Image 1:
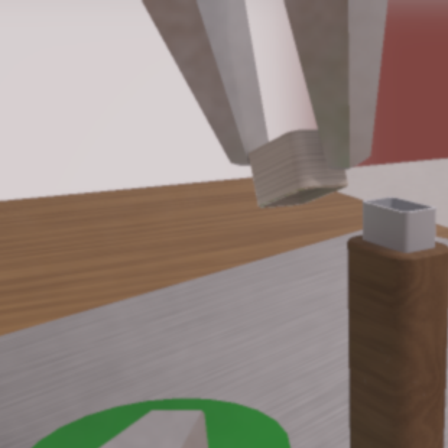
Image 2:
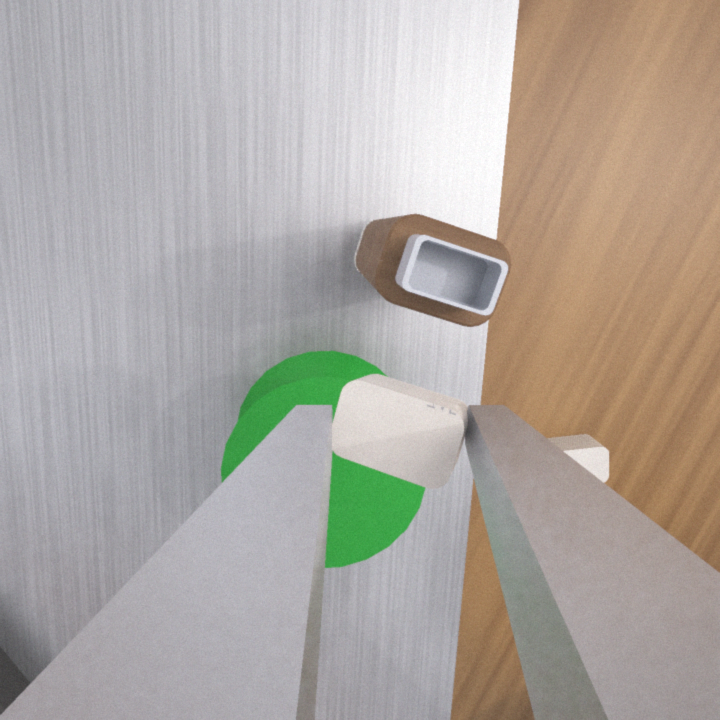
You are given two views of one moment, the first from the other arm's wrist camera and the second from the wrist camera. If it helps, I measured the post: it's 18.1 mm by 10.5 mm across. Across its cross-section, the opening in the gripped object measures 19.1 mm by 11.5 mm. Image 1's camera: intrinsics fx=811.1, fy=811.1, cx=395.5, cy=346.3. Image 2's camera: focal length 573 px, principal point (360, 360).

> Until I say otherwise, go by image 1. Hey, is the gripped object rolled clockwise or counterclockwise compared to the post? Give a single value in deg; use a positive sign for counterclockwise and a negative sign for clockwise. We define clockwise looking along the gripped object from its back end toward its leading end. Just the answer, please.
3
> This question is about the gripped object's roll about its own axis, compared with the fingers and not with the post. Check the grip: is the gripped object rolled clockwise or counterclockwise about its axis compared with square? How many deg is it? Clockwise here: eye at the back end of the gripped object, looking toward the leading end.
clockwise, 16 degrees
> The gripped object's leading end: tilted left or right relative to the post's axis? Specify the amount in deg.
right, 10 degrees
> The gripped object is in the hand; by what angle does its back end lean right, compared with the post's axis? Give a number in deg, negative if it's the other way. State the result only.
-10
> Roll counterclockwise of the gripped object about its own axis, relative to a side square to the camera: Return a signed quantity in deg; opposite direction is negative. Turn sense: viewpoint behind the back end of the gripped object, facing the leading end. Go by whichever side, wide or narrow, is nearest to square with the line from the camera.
35
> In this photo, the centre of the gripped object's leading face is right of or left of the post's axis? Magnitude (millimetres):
left, 23 mm
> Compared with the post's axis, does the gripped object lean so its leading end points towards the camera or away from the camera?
towards
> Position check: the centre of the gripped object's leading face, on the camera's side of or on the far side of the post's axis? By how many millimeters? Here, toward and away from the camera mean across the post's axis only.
camera's side, 16 mm
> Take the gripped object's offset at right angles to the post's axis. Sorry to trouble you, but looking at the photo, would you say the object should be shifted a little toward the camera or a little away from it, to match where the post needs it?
away
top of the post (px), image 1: (398, 204)
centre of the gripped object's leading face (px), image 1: (302, 197)
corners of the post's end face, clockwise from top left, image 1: (360, 200), (392, 196), (438, 207), (405, 213)
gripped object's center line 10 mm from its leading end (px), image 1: (294, 153)
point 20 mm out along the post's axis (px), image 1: (399, 121)
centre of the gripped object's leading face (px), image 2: (408, 421)
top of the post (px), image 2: (455, 275)
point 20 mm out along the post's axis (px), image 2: (485, 286)
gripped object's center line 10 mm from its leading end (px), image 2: (397, 431)
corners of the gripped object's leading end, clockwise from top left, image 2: (365, 369), (475, 404), (453, 474), (346, 437)
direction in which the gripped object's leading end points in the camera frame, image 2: [0.27, -0.06, 0.96]
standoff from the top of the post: 5 mm
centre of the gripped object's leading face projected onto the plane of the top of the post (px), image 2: (404, 413)
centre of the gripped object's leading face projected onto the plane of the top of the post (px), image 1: (303, 218)
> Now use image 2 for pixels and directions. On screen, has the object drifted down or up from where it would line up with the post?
Down
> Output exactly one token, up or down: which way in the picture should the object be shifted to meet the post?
up
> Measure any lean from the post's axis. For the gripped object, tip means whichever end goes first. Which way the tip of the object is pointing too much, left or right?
It points too much to the right.
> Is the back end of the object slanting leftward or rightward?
It slants leftward.
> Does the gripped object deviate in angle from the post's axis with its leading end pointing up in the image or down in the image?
down
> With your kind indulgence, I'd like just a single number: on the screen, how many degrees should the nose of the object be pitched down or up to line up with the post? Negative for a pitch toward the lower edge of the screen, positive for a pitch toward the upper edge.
+9°
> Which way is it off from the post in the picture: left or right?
Left
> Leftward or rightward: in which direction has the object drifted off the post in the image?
Leftward
